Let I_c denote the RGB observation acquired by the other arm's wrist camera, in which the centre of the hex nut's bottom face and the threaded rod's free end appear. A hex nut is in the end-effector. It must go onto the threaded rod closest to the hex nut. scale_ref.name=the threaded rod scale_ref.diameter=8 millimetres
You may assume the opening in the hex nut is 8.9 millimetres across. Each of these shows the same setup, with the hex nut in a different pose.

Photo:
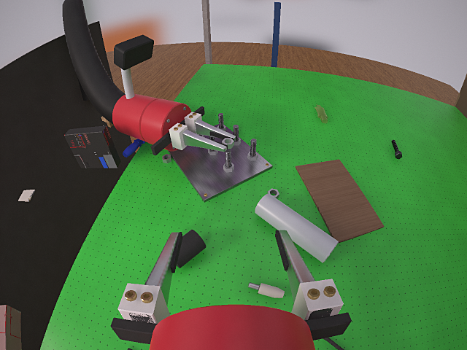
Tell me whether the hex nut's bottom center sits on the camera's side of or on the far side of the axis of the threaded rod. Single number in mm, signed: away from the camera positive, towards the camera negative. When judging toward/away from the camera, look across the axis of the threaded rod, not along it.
0.0
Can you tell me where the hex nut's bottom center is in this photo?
(228, 145)
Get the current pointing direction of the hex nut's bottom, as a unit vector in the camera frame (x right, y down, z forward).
[0.01, 0.71, 0.71]
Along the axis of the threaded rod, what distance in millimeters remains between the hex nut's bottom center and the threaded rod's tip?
8.3 mm

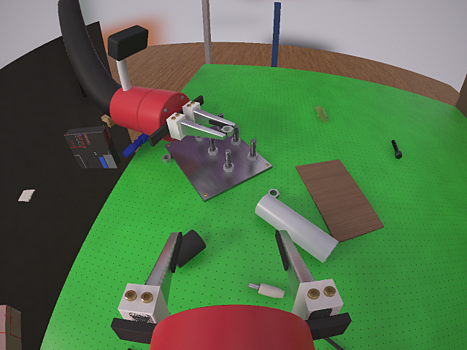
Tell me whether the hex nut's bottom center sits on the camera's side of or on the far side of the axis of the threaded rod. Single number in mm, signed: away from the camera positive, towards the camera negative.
0.2
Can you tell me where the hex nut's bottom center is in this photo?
(227, 133)
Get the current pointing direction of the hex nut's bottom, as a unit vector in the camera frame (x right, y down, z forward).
[0.05, 0.69, 0.73]
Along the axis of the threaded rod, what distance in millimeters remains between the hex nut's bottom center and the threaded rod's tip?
26.3 mm

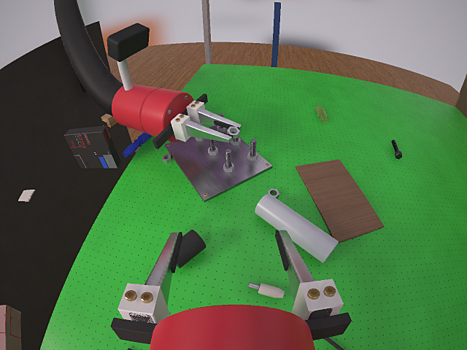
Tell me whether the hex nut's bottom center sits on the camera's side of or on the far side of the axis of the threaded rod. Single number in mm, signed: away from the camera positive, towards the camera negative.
-3.4
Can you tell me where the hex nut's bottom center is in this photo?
(232, 134)
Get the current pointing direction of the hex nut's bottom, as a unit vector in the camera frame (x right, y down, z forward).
[-0.11, 0.51, 0.85]
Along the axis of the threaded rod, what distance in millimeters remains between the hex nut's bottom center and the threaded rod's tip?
27.2 mm

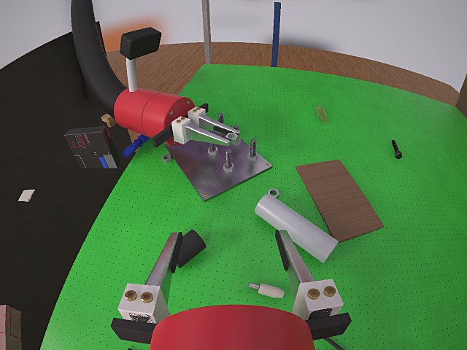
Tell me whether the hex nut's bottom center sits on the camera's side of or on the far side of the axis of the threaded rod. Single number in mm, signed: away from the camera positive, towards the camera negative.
-3.2
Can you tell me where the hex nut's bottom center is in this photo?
(232, 140)
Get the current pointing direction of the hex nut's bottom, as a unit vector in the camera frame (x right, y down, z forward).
[0.05, 0.66, 0.75]
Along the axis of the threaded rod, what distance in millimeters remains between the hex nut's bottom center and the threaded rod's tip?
18.5 mm

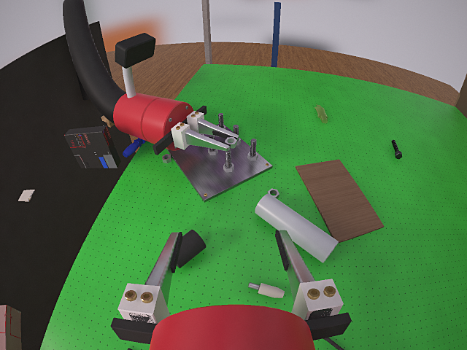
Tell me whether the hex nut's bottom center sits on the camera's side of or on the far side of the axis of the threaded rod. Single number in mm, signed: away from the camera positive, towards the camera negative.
-2.2
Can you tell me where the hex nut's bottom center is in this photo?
(231, 144)
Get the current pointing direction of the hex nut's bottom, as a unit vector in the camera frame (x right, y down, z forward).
[0.06, 0.63, 0.77]
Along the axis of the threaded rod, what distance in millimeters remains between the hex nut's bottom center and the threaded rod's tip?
11.2 mm

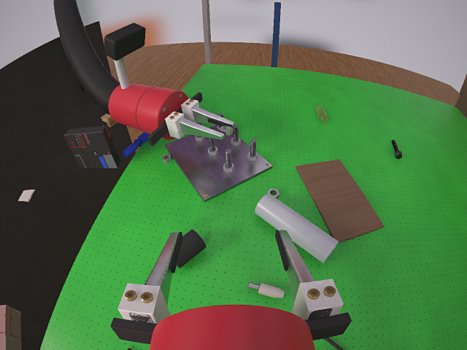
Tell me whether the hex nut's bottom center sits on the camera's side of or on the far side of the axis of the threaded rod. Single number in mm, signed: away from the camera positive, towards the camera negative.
1.3
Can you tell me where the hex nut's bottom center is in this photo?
(226, 133)
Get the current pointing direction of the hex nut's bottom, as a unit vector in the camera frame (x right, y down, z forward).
[-0.08, 0.82, 0.56]
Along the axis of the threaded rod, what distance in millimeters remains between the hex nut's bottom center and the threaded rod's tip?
26.2 mm

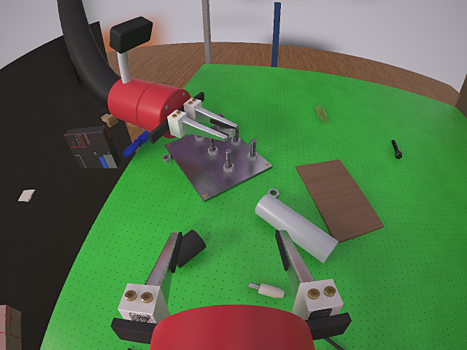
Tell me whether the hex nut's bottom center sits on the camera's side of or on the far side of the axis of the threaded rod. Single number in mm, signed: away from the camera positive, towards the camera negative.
-2.6
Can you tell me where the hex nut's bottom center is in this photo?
(229, 135)
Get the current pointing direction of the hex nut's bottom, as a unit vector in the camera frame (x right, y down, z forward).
[0.10, 0.84, 0.53]
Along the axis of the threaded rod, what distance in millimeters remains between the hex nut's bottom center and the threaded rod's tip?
25.1 mm

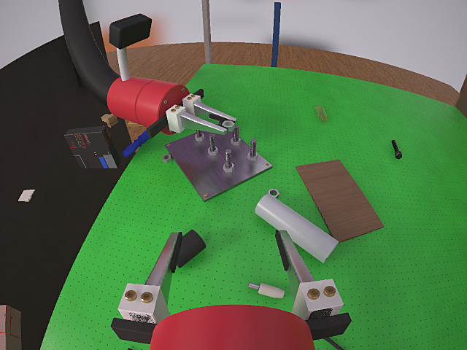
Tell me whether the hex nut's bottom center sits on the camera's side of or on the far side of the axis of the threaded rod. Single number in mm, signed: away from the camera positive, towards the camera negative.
-0.8
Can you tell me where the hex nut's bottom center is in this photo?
(228, 128)
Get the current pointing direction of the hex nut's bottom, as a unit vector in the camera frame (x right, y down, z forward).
[0.00, 0.68, 0.74]
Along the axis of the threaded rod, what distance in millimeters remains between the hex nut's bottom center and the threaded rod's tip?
34.0 mm
